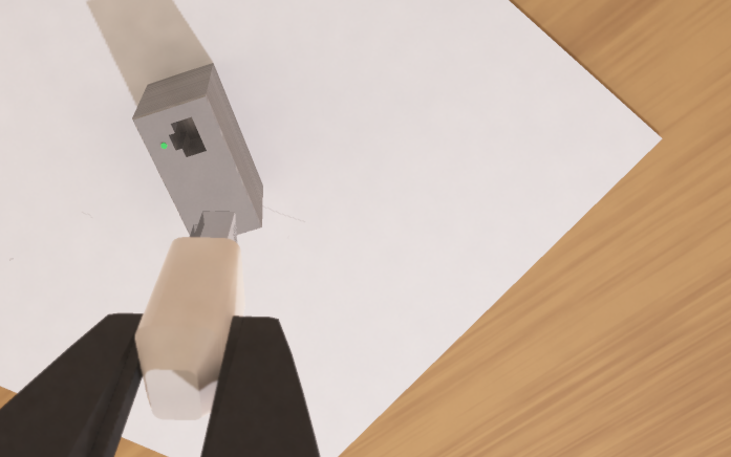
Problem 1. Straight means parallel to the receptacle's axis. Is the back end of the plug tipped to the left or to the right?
left
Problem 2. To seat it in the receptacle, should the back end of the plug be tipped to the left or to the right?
right
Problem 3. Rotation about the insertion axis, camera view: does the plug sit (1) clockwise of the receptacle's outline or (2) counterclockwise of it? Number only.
1
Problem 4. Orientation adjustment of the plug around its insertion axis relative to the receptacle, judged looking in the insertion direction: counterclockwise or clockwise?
counterclockwise
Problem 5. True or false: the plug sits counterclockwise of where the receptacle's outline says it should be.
False.
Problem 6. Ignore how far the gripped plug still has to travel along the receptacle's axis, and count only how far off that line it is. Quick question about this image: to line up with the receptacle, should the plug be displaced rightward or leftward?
It should be displaced leftward.
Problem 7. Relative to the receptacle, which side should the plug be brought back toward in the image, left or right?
Left
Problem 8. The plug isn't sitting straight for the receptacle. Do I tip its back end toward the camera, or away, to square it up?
Toward
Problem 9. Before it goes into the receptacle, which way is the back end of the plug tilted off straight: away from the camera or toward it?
The back end is tilted 4° away from the camera.
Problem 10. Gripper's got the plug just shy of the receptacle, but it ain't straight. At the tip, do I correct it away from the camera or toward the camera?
Away
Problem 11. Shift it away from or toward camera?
Away
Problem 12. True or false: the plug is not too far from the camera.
True
